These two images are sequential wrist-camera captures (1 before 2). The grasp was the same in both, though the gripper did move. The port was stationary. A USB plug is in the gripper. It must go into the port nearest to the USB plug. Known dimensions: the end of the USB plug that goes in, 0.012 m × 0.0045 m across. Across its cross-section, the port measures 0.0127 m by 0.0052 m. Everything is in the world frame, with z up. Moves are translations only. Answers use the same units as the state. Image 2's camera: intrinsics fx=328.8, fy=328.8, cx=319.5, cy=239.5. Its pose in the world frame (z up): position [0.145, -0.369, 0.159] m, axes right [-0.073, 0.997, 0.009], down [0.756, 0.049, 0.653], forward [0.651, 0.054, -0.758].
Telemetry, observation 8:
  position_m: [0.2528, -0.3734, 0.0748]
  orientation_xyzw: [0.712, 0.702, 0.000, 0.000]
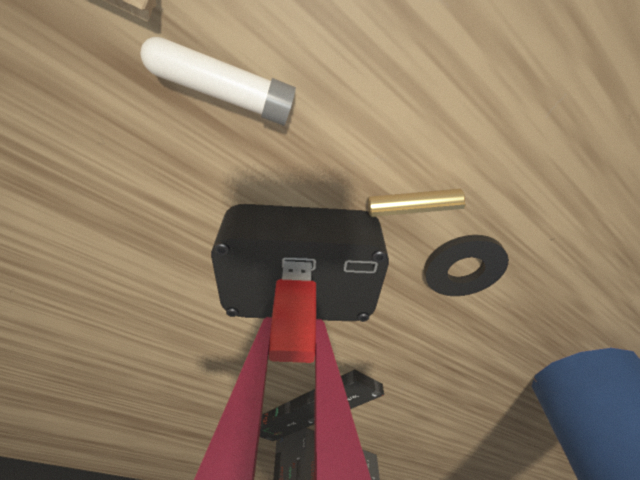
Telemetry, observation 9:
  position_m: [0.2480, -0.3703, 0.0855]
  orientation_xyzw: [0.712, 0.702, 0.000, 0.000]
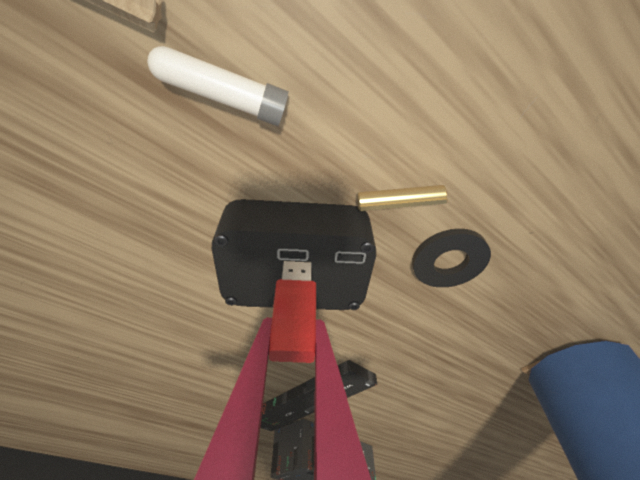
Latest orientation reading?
[0.712, 0.702, 0.000, 0.000]
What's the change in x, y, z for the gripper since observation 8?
[-0.0048, 0.0031, 0.0107]
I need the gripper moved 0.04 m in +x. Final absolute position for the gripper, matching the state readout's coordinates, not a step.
[0.2880, -0.3703, 0.0855]
